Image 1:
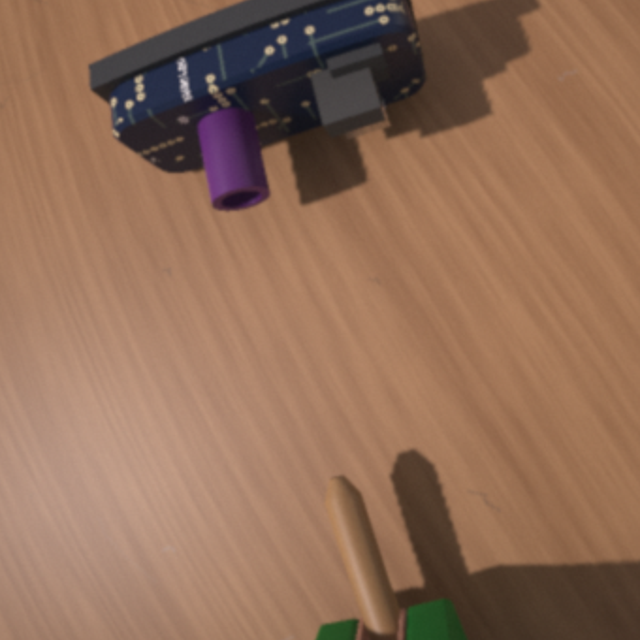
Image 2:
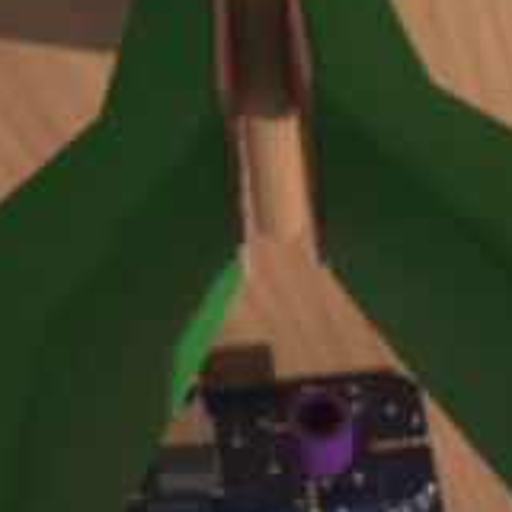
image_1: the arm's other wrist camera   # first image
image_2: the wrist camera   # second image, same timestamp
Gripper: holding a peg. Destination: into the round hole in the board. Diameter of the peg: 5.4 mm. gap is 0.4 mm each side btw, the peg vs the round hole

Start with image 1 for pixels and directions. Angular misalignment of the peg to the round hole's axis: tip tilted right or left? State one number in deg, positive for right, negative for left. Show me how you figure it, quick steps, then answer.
Tip at (336, 477)
20 mm back along its center line: (378, 606)
If it were straight, that would be at (378, 606)
The difference has a component of 0.0 px left
At about 7.05 px/mm, that's 0.0 / 7.05 = 0.0 mm
Its rear end leans asin(0.0 / 20) = 0° that way
Answer: 0
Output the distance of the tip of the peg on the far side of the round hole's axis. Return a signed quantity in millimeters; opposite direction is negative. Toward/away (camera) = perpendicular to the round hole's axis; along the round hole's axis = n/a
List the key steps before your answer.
Image 1: tip at (336, 477), round hole at (241, 199)
Image 2: tip at (280, 235), round hole at (319, 416)
Let g be the gap along the axis, d the offset away from image 1's camera, and s the offset to the right in image 1
s ≈ 3.4 mm
In image 1 it looks 39.9 mm out along the axis: 0.94 g + 0.35 d - 0.01 s = 39.9
In image 2 it looks 20.8 mm out along the axis: 0.43 g + 0.88 d + 0.22 s = 20.8
Solving: g = 41.6 mm, d = 2.5 mm
Answer: 2.5
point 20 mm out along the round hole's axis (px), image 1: (271, 332)
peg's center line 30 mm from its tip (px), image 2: (261, 51)
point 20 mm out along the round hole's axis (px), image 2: (313, 350)
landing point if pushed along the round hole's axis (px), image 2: (298, 398)
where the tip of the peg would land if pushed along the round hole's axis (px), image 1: (264, 200)
